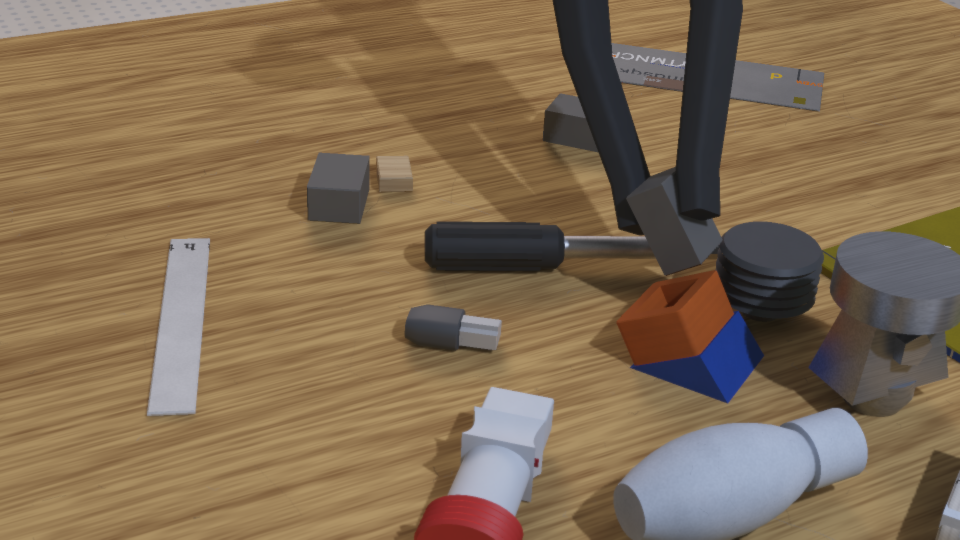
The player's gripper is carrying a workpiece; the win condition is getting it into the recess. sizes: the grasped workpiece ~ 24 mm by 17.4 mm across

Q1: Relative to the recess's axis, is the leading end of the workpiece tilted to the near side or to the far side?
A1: near side
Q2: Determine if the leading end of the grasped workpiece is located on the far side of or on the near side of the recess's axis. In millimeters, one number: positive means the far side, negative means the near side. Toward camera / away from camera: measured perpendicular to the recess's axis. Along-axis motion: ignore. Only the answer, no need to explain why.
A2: 23.6
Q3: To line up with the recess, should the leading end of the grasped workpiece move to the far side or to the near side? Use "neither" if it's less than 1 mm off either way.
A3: near side
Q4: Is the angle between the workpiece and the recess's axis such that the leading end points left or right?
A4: right
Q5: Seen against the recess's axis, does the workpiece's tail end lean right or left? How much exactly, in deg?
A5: 4 degrees left
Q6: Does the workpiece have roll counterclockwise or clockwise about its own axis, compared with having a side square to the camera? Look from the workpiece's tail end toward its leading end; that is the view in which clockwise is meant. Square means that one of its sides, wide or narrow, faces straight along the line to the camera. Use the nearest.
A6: clockwise
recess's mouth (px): [666, 295]
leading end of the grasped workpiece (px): [694, 258]
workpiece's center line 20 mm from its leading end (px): [672, 215]
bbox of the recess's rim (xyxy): [633, 278, 699, 313]
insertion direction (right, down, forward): [0.40, 0.89, 0.23]
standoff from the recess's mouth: 2.7 mm
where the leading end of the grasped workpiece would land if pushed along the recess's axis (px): [696, 264]
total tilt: 5 degrees
